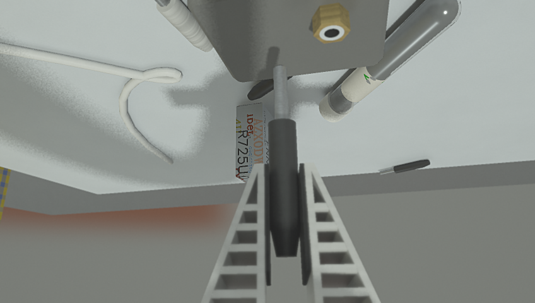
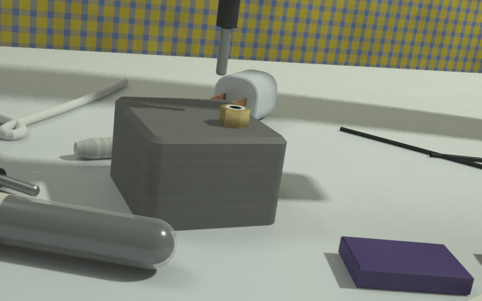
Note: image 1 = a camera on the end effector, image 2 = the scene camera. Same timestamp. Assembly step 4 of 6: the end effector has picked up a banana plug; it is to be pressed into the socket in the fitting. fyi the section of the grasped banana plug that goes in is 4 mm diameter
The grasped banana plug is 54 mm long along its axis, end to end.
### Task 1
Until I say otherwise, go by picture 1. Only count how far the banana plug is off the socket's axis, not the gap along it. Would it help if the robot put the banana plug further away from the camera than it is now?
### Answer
No
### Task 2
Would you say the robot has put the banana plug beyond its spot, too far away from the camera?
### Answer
Yes
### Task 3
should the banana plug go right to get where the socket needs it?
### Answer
yes
